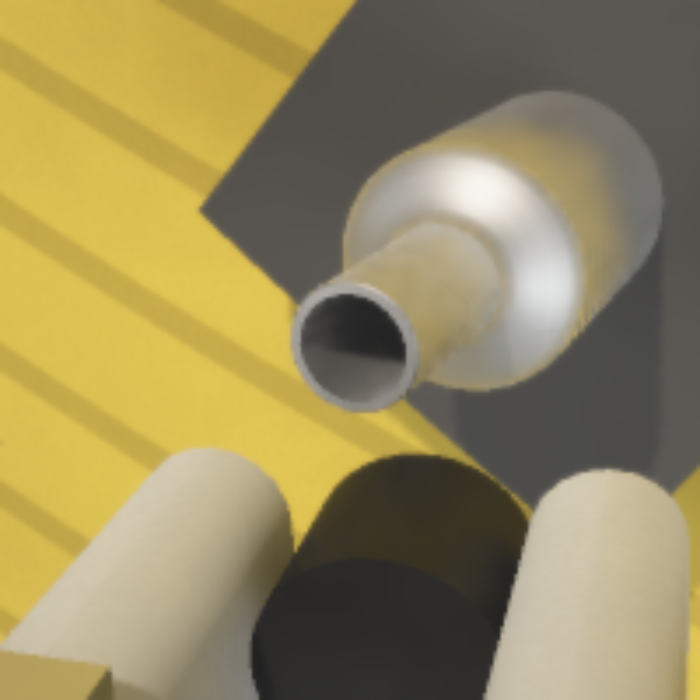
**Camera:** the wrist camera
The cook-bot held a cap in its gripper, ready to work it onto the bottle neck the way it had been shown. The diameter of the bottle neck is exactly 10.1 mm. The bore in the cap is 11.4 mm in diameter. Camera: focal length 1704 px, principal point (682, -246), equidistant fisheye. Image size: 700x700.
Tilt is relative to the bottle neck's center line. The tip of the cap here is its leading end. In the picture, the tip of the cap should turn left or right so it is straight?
right
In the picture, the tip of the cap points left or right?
left
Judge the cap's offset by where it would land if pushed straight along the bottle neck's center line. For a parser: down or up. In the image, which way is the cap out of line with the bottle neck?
down
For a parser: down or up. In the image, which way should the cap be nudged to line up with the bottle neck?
up
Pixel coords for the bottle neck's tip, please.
(352, 348)
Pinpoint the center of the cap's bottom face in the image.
(425, 554)
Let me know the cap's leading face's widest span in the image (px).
228 px
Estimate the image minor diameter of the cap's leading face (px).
195 px
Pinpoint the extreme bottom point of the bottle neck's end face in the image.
(355, 414)
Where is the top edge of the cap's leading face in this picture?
(421, 451)
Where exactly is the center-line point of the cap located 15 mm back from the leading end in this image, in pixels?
(388, 647)
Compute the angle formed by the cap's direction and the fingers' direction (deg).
0°
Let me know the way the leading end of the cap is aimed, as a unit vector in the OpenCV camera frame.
[0.02, 0.04, 1.00]
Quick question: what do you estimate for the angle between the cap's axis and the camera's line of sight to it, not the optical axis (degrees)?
26°
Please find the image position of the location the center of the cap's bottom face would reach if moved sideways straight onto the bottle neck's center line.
(344, 355)
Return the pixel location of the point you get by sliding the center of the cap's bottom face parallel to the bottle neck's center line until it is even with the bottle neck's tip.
(432, 546)
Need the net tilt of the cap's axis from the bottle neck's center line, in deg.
10°
